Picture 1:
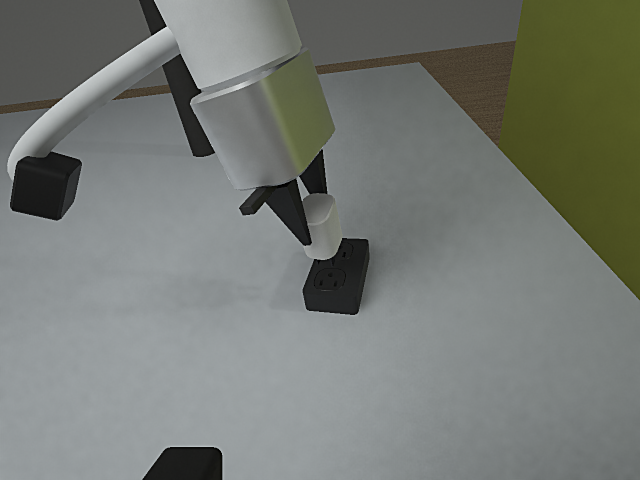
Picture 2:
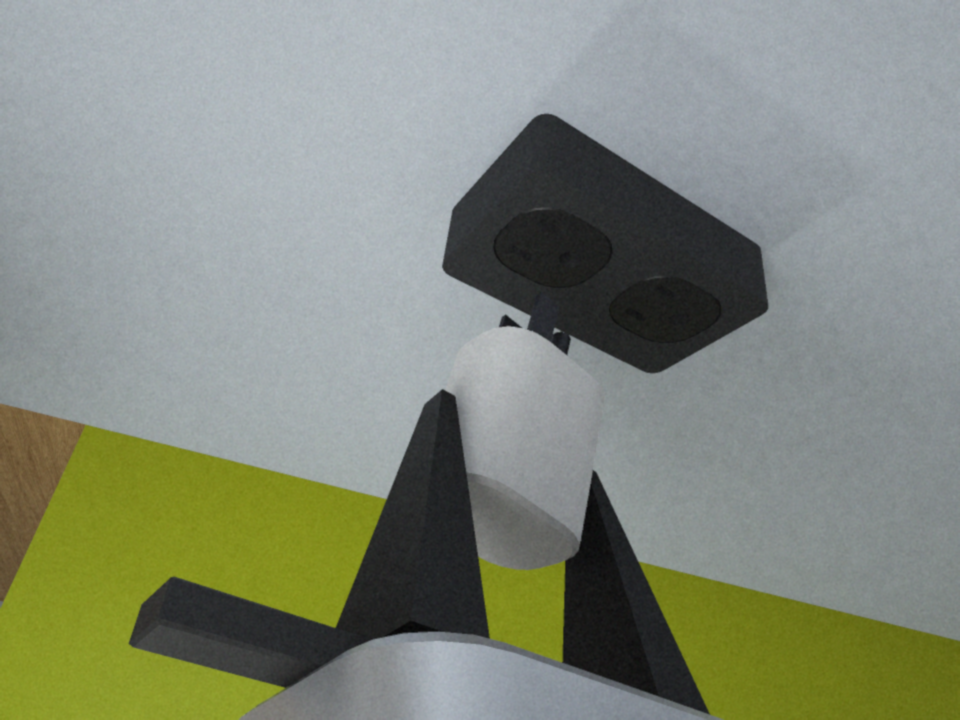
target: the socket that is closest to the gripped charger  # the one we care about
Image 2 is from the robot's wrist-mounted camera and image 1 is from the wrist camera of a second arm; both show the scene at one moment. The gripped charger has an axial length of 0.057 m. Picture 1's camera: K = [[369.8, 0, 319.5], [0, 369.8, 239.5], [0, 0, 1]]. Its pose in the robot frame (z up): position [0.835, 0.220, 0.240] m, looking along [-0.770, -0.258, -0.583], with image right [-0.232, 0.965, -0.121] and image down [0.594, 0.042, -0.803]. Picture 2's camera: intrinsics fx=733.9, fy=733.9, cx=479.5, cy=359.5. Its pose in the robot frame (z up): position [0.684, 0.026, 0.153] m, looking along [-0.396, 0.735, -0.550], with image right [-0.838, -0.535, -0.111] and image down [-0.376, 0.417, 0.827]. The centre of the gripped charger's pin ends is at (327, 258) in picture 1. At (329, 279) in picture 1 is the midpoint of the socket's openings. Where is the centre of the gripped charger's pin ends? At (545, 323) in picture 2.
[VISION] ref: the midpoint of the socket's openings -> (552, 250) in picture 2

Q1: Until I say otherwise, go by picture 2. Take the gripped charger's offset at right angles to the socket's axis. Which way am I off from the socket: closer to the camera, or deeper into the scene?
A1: Deeper into the scene.
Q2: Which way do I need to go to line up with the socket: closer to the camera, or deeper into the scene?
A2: Closer to the camera.
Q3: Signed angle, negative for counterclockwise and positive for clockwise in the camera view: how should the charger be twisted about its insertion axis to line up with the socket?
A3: -7°
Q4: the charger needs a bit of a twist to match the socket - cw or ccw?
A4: ccw
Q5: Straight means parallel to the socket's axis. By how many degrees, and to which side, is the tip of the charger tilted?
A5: 7° to the right
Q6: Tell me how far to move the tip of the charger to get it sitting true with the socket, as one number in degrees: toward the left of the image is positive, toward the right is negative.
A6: 7°
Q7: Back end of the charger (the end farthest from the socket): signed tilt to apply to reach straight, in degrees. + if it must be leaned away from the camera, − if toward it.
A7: 7°
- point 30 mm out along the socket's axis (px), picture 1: (326, 252)
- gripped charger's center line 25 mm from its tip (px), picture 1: (322, 238)
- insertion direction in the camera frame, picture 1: [0.12, 0.80, 0.58]
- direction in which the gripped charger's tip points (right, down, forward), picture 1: [0.19, 0.69, 0.70]
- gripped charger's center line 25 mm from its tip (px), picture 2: (524, 401)
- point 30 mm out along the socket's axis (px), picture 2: (545, 343)
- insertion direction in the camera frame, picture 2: [0.11, -0.83, 0.55]
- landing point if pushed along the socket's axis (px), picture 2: (550, 252)
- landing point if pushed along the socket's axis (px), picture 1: (330, 279)
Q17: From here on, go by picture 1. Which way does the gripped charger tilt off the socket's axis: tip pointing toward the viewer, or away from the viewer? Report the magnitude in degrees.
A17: 9 deg away
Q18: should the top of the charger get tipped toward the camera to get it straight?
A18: no
